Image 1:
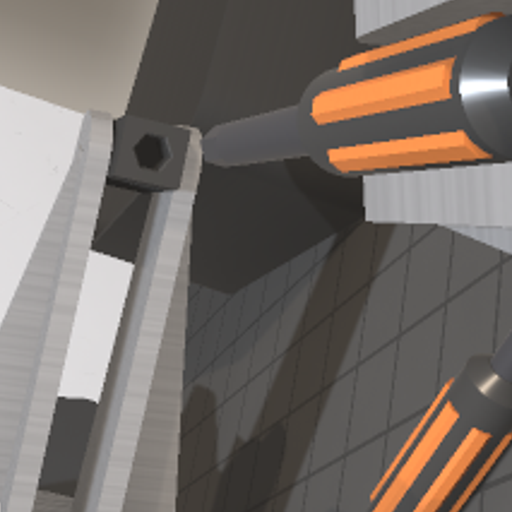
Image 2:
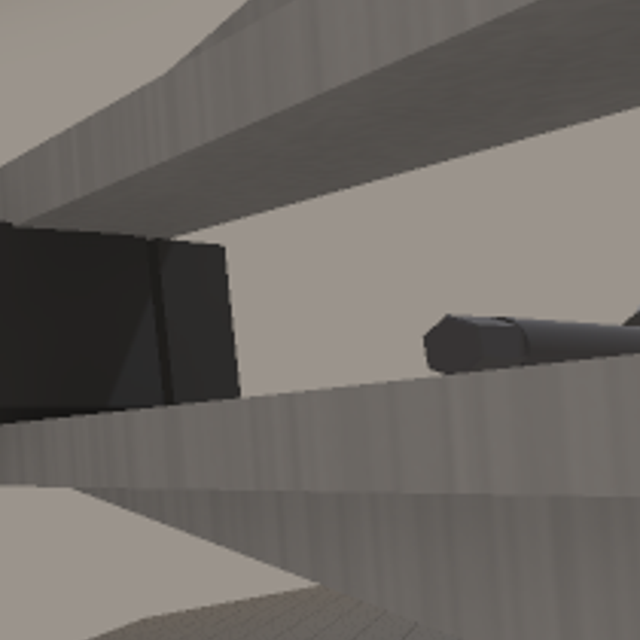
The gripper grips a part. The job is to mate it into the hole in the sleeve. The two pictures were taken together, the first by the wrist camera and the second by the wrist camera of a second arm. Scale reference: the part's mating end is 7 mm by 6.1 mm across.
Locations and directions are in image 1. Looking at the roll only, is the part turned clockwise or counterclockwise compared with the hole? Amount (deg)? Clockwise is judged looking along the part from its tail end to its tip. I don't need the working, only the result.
clockwise, 3°
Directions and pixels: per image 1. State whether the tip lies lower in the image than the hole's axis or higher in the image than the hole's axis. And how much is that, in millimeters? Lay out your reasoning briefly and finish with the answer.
Tip at (218, 146), hole at (153, 152)
Gap along the axis ≈ 46.8 mm
Pushed straight in, it lands at (151, 159)
Its miss has a component of 7.2 px down in the image
Scale that way ≈ 4.95 px/mm
Offset = 7.2 / 4.95 = 1.5 mm
=> lower, 1.5 mm
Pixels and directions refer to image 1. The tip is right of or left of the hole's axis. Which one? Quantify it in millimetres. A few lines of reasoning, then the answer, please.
Tip at (218, 146), hole at (153, 152)
Gap along the axis ≈ 46.8 mm
Pushed straight in, it lands at (151, 159)
Its miss has a component of 1.4 px left
Scale that way ≈ 4.82 px/mm
Offset = 1.4 / 4.82 = 0.3 mm
=> left, 0.3 mm
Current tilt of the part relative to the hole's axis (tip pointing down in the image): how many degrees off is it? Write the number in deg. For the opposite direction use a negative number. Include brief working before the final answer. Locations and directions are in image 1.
Tip at (218, 146)
50 mm back along its center line: (331, 124)
If it were straight, that would be at (331, 124)
The difference has a component of 0.0 px down in the image
At about 7.82 px/mm, that's 0.0 / 7.82 = 0.0 mm
Its tail end leans asin(0.0 / 50) = 0° that way
=> 0
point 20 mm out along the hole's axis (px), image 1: (178, 147)
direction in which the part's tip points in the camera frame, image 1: [-0.26, 0.05, 0.96]
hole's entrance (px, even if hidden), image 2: (170, 337)
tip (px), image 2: (450, 346)
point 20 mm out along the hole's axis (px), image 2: (297, 342)
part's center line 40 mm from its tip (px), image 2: (613, 354)
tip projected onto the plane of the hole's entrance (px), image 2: (185, 334)
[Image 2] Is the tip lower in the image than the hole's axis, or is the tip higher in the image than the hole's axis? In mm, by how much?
higher, 0.3 mm
